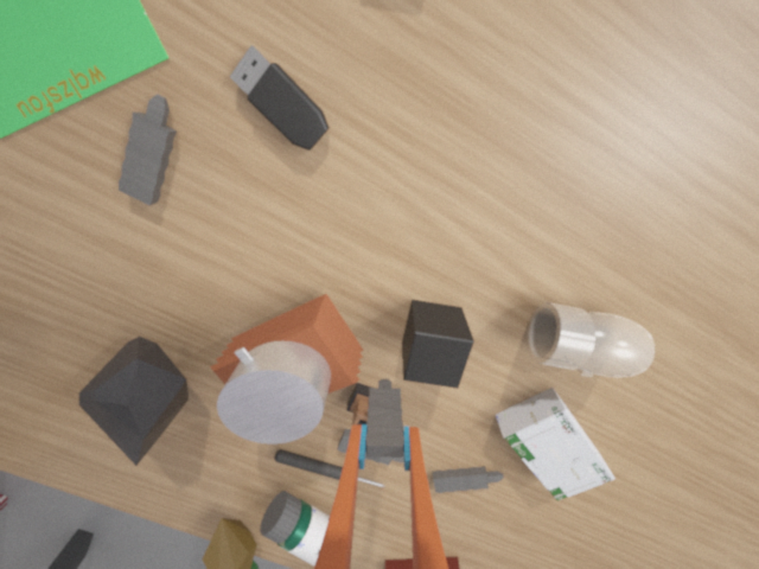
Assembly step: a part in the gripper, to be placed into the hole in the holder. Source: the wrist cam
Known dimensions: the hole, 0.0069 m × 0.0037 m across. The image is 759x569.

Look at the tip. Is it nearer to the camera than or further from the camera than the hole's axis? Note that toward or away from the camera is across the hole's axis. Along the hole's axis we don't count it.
Nearer
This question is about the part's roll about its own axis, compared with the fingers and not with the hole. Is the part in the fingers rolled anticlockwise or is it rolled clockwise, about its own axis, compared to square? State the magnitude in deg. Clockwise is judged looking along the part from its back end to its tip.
Hard to tell from this view: probably between 20.0 degrees clockwise and 11.0 degrees anticlockwise. A closer look or another angle would help.
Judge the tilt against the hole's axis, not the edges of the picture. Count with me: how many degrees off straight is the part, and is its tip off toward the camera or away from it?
5.8 degrees, away from the camera.
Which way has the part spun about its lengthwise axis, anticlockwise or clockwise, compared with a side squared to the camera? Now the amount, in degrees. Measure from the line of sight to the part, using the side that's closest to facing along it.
Unclear from this view: probably between 18.0 degrees clockwise and 14.0 degrees anticlockwise. I'd look again from closer, or from another side.
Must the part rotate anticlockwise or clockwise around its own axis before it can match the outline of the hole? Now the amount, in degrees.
Can't tell exactly from this view: somewhere between 35.0 degrees clockwise and 4.0 degrees clockwise. A closer look or another angle would help.
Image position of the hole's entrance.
(365, 423)
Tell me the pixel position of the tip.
(384, 380)
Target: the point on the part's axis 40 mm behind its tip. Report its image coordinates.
(384, 442)
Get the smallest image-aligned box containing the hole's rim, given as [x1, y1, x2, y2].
[357, 419, 372, 428]
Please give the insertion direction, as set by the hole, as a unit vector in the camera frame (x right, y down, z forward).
[0.04, -0.43, 0.90]
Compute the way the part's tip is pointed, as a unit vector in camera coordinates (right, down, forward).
[0.02, -0.34, 0.94]
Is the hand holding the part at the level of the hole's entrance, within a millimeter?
Yes
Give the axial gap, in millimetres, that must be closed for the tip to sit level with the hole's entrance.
0 mm
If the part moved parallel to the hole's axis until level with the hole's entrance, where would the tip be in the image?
(385, 379)
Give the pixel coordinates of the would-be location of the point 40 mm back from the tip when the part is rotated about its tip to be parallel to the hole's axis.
(382, 449)
